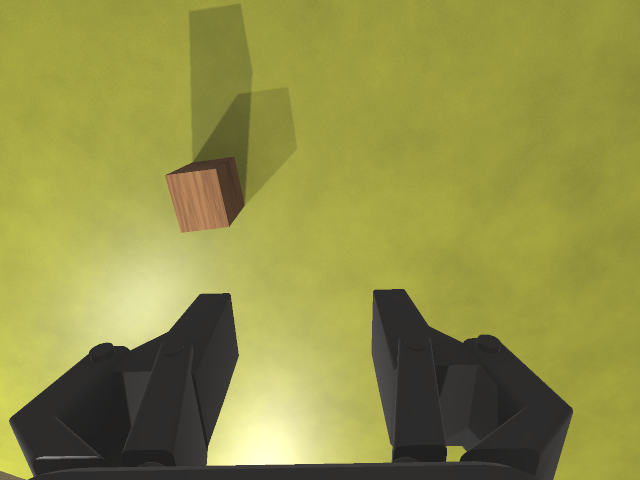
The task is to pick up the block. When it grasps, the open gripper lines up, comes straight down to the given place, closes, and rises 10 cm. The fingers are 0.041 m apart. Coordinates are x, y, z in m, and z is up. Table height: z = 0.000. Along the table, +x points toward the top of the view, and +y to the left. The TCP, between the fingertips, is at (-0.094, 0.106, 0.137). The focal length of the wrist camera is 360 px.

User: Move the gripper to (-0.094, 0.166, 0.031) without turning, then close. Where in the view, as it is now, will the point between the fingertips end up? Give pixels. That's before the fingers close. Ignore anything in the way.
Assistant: (206, 218)

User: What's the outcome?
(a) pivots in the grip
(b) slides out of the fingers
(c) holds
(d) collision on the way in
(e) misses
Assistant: c

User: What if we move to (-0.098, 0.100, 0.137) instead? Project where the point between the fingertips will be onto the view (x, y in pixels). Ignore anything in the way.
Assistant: (324, 336)

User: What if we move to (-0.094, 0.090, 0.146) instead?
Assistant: (360, 344)

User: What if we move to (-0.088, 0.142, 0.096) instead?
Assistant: (217, 252)
